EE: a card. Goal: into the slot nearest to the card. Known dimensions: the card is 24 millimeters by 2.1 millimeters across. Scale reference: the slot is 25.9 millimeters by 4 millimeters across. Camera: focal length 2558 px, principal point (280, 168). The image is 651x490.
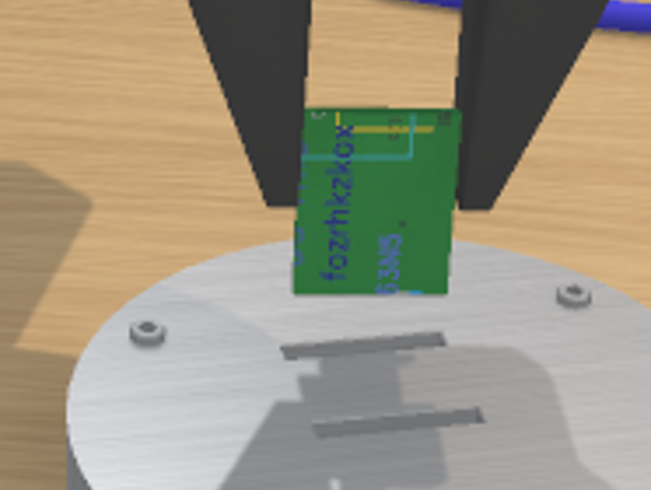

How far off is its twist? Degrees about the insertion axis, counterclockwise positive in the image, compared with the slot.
-10
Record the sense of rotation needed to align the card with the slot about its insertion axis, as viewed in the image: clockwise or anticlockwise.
anticlockwise
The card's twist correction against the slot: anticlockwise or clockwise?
The twist correction is anticlockwise.
